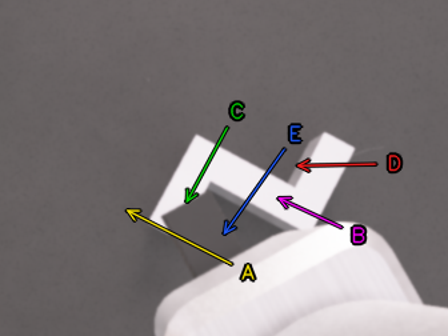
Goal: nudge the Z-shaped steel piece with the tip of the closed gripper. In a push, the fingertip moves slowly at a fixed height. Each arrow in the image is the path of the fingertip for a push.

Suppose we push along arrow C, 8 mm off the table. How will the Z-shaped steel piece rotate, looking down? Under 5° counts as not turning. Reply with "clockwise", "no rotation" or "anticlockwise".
anticlockwise
